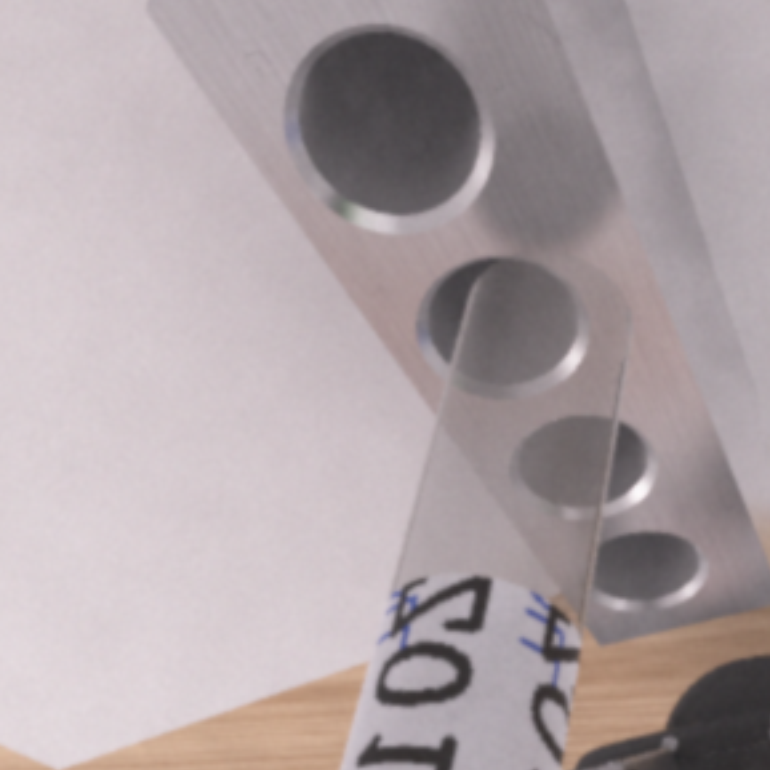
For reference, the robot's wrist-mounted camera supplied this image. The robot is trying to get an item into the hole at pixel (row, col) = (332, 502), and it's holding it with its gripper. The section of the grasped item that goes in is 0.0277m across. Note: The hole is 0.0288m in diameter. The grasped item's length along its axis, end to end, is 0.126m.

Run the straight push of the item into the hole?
No. Swing the item's tail end 9° right, pivoting on its leading end. Shift the item 8 mm left and 17 mm away from the camera. Then slide it straight in.
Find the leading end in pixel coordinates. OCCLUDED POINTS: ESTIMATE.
(550, 321)
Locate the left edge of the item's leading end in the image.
(476, 312)
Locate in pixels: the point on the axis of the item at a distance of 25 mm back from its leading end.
(525, 433)
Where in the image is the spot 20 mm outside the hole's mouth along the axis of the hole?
(500, 410)
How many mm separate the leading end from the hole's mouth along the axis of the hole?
17 mm
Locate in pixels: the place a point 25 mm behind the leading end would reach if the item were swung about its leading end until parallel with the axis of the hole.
(550, 433)
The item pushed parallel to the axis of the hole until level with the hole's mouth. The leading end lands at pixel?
(549, 251)
